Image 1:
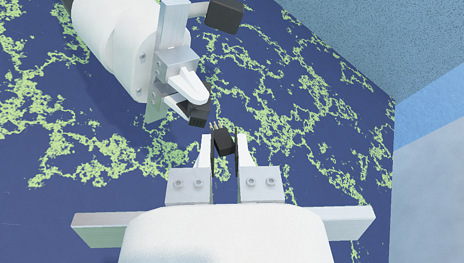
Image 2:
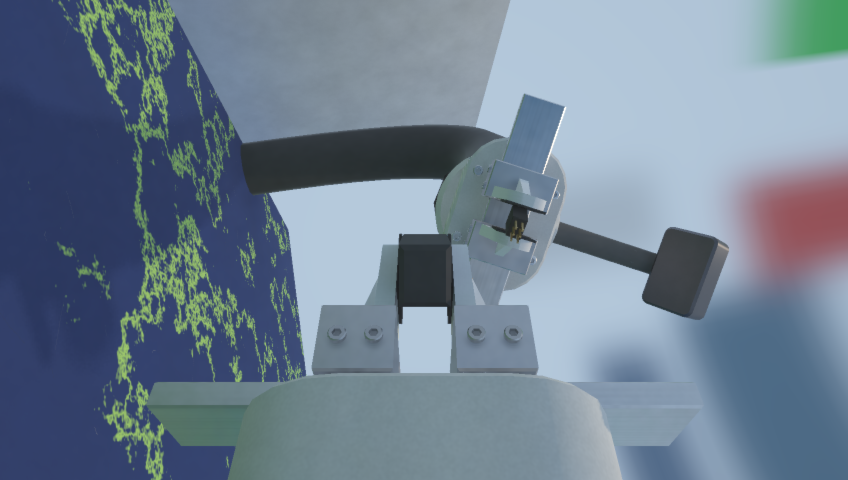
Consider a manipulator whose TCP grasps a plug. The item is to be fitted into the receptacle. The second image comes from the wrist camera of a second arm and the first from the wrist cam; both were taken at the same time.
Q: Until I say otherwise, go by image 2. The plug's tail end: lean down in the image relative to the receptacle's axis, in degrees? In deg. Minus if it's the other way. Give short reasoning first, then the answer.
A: Tip at (516, 235)
20 mm back along its center line: (516, 217)
If it were straight, that would be at (508, 231)
The difference has a component of 14.4 px up in the image
At about 2.44 px/mm, that's 14.4 / 2.44 = 5.9 mm
Its tail end leans asin(5.9 / 20) = 17° that way, so its tip points down in the image
=> -17

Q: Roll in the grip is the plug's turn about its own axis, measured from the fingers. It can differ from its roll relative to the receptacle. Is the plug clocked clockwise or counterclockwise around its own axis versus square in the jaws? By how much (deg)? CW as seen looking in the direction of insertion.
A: 1° counterclockwise

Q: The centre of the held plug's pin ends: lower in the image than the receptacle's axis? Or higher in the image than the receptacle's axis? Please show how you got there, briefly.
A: Tip at (516, 235), receptacle at (425, 255)
Gap along the axis ≈ 30.6 mm
Pushed straight in, it lands at (533, 243)
Its miss has a component of 11.2 px up in the image
Scale that way ≈ 3.17 px/mm
Offset = 11.2 / 3.17 = 3.5 mm
=> Higher

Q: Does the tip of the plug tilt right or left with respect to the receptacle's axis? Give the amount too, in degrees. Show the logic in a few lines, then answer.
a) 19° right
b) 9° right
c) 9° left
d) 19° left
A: Tip at (516, 235)
20 mm back along its center line: (516, 217)
If it were straight, that would be at (508, 231)
The difference has a component of 7.5 px right
At about 2.45 px/mm, that's 7.5 / 2.45 = 3.1 mm
Its tail end leans asin(3.1 / 20) = 9° that way, so its tip points left
=> c

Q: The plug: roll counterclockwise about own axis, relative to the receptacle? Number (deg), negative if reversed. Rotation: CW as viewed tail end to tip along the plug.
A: +18
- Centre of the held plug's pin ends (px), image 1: (214, 123)
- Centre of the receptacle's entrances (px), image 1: (197, 122)
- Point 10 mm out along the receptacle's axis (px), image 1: (196, 133)
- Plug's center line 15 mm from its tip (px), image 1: (223, 141)
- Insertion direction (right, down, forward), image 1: [-0.02, -0.75, 0.66]
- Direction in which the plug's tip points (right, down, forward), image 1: [-0.35, -0.67, 0.65]
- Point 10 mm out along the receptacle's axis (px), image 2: (425, 251)
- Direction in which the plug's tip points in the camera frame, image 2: [-0.15, 0.39, -0.91]
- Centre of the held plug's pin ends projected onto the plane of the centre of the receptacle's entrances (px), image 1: (215, 88)

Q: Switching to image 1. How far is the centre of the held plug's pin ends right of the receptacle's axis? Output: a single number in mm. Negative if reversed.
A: +10.5
